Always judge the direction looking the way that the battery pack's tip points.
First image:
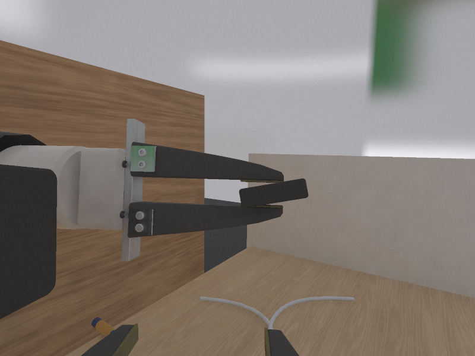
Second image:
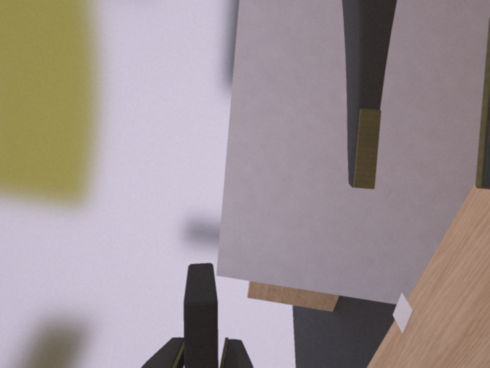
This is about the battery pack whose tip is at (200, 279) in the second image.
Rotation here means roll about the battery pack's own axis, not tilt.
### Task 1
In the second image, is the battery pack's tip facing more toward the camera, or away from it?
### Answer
toward

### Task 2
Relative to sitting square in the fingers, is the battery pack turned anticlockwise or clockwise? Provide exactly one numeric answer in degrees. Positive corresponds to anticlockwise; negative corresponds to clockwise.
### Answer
-11.5
